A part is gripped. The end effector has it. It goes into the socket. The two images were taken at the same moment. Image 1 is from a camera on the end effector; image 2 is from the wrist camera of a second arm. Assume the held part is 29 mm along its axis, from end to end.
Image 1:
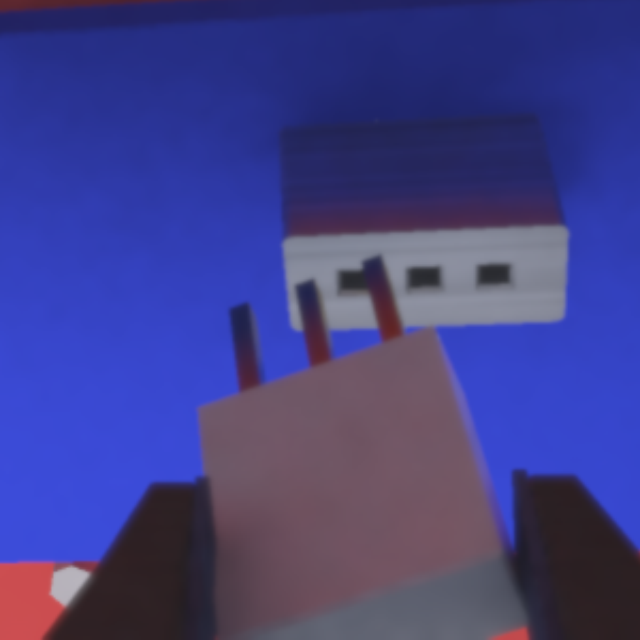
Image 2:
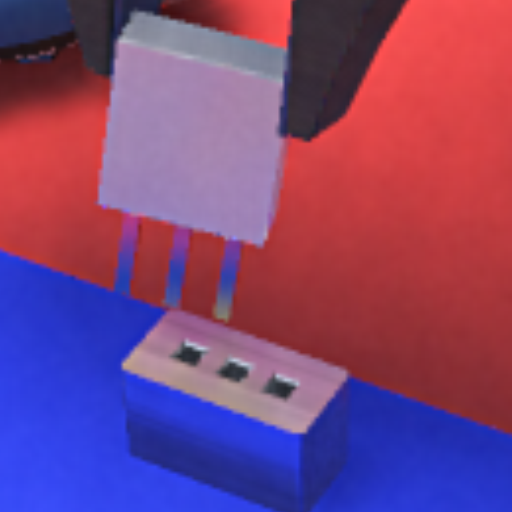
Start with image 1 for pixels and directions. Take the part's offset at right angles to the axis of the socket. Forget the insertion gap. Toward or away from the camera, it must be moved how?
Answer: Away from the camera
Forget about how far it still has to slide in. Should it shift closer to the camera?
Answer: No
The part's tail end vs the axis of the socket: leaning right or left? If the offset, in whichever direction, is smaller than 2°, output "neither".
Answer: right
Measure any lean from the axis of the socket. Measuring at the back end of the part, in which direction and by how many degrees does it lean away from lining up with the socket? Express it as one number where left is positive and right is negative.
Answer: -6°
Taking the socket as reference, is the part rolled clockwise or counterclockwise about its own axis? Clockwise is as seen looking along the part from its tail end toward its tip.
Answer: counterclockwise
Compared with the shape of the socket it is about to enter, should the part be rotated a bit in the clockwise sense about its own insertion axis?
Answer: Yes
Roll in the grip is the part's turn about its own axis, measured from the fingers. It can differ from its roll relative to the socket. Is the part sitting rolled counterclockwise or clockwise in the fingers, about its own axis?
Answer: counterclockwise
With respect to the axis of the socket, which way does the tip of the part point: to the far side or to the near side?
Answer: far side
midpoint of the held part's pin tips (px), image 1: [308, 289]
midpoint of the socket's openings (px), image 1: [425, 280]
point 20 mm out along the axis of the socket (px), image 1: [459, 527]
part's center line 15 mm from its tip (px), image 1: [339, 445]
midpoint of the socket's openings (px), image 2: [234, 369]
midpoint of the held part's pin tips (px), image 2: [173, 302]
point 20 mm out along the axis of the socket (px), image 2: [228, 208]
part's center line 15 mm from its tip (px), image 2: [192, 173]
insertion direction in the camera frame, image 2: [-0.01, 0.69, 0.73]
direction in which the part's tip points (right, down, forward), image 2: [-0.18, 0.74, 0.64]
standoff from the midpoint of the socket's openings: 3 mm
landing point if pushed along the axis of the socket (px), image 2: [174, 324]
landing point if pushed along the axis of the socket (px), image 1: [306, 257]
